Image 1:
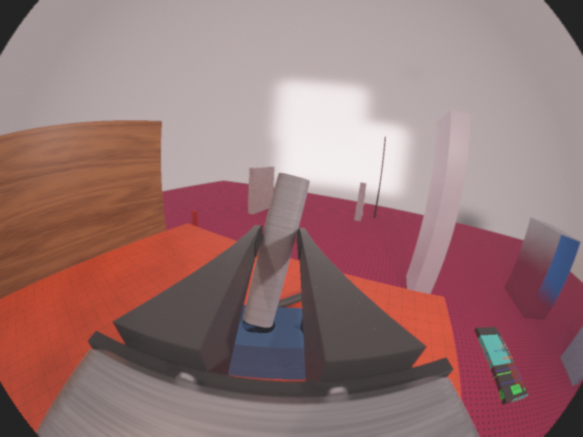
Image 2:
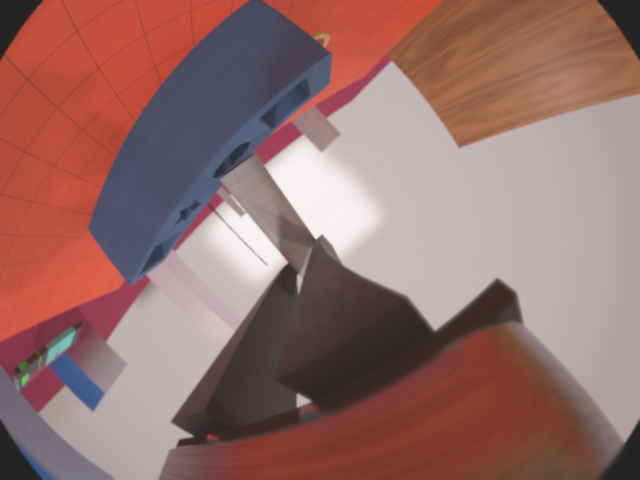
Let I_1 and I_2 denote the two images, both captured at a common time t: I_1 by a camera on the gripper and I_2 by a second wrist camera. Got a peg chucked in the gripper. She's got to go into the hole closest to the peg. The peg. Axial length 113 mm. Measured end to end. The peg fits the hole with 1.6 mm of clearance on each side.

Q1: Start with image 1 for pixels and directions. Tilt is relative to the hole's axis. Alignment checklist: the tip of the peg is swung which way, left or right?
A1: left
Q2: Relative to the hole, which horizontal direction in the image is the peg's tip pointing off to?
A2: Left
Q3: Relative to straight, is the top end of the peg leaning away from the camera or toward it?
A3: It leans 15 degrees away from the camera.
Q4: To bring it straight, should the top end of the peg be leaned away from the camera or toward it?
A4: Lean it 15 degrees toward the camera.
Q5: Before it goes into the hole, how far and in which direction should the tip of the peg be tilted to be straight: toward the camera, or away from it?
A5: 15° away from the camera
